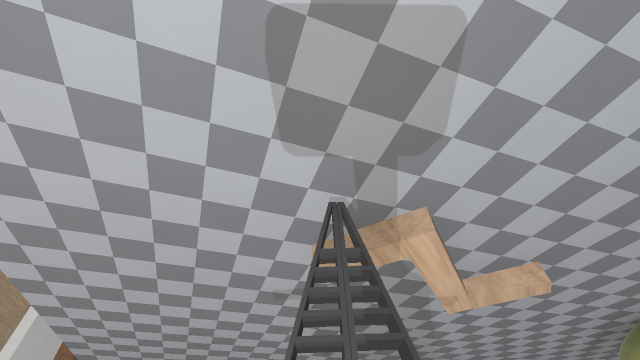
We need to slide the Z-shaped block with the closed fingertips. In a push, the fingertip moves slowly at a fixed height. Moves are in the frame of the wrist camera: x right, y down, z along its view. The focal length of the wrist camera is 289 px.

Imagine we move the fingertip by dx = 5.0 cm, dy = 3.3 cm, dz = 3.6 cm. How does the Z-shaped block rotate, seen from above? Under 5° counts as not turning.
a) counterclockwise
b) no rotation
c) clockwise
b

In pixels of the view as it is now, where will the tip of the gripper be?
(416, 255)

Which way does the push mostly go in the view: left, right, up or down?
right

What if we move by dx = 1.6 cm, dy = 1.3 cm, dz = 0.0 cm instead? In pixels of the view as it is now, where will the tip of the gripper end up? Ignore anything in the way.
(369, 233)
